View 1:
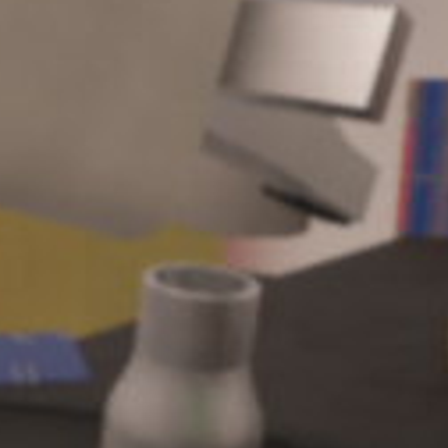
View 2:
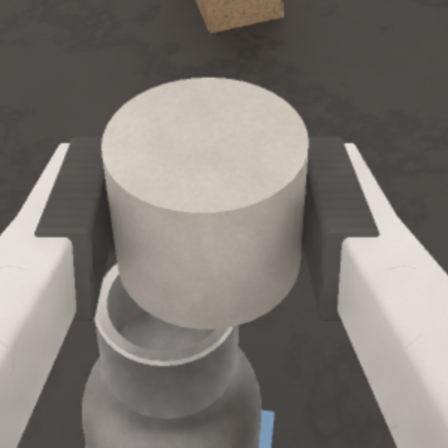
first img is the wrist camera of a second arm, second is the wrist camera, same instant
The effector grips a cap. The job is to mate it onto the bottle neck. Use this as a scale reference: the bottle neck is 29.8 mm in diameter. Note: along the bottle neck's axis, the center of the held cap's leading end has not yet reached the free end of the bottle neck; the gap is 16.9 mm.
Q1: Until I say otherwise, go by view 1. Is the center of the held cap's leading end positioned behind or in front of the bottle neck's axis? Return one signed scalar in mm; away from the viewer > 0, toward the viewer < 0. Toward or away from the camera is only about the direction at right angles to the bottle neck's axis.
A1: -6

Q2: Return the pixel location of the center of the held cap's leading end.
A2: x=236, y=222

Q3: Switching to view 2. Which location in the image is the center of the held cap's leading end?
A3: x=208, y=253

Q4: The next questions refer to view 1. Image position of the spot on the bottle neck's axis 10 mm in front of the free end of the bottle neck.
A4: x=207, y=241

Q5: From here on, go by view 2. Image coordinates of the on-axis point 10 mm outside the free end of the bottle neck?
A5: x=165, y=267

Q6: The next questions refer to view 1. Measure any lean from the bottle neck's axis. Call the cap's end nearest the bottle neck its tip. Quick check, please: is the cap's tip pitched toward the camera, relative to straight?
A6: Yes

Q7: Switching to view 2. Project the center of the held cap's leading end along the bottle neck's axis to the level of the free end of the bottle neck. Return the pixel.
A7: x=208, y=308

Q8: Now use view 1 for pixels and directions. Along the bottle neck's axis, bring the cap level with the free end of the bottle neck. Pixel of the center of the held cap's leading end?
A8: x=226, y=289

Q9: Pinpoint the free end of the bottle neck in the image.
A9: x=201, y=279

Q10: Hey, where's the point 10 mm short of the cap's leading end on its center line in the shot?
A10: x=242, y=180

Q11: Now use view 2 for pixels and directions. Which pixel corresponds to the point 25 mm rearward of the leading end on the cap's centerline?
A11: x=205, y=154

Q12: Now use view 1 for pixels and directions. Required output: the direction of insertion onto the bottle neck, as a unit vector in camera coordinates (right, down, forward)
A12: [-0.07, 0.91, 0.40]

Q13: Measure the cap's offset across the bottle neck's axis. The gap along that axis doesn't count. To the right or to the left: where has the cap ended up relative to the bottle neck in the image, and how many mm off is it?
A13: To the right, 7 mm

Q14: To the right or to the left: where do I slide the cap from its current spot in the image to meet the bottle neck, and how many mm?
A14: To the left, 7 mm

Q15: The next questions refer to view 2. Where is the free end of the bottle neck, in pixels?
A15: x=166, y=299
